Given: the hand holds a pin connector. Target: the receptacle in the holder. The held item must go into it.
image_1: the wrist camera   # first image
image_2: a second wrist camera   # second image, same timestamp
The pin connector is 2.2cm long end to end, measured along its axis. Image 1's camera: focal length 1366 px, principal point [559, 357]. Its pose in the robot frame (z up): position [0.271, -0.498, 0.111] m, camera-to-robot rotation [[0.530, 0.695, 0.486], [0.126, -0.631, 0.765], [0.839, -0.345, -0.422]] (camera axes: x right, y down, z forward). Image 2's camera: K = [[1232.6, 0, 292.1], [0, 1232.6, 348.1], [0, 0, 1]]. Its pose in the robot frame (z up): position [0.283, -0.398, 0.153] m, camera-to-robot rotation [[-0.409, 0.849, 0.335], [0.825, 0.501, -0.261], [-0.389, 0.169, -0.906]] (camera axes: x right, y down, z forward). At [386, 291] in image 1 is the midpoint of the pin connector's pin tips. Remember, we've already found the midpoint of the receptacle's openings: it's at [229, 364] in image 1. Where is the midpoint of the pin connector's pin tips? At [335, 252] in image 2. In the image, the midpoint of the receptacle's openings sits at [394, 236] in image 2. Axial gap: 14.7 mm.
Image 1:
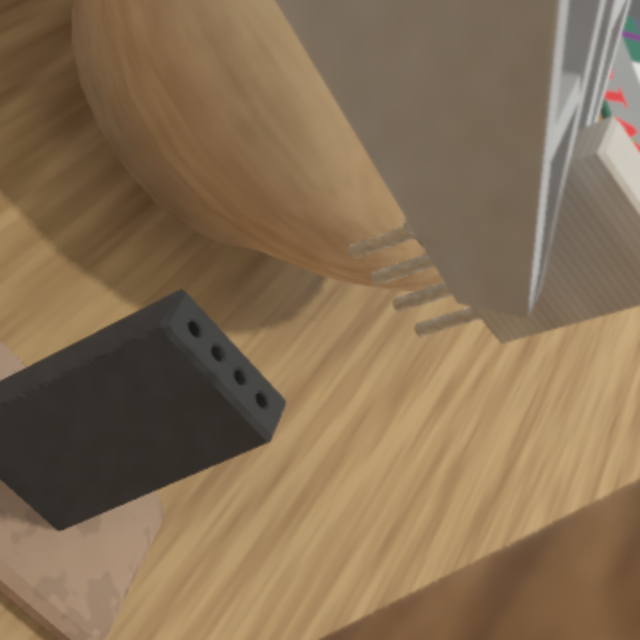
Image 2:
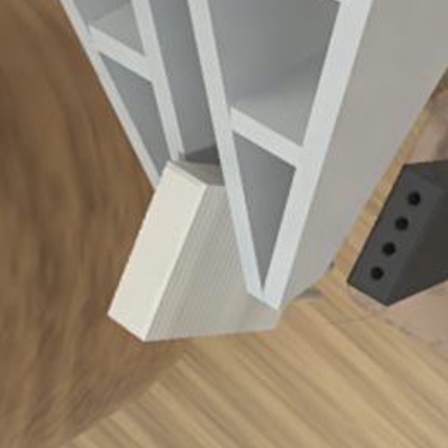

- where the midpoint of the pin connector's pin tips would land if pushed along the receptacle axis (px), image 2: [394, 236]
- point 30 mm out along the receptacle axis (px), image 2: [255, 275]
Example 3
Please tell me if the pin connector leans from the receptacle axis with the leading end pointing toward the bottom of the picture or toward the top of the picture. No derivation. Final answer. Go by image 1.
up
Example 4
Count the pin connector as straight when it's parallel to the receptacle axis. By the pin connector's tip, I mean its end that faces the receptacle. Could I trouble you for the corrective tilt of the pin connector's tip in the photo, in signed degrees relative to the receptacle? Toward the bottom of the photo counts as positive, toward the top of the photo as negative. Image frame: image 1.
+5°
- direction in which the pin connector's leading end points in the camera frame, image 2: [0.55, -0.06, 0.83]
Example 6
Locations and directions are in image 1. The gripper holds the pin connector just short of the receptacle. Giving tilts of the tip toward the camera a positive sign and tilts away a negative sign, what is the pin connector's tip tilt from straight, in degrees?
-11°
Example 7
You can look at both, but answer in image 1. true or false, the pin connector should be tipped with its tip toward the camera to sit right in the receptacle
true
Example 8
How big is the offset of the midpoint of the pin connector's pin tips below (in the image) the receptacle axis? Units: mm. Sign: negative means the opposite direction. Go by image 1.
0.0
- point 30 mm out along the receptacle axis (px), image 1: [574, 204]
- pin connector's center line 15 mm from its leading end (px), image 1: [559, 235]
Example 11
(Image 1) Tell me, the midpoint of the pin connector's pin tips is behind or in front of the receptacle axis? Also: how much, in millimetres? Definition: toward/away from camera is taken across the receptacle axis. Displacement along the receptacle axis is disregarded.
0.1 mm in front
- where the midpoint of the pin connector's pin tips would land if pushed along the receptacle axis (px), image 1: [229, 365]
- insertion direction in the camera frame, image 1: [-0.84, 0.34, 0.42]
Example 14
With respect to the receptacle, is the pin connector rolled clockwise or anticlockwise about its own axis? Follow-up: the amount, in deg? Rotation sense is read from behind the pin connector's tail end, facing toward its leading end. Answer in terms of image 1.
2° anticlockwise
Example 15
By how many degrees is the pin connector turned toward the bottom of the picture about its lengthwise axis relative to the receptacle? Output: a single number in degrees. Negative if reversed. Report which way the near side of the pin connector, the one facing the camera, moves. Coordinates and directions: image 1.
2
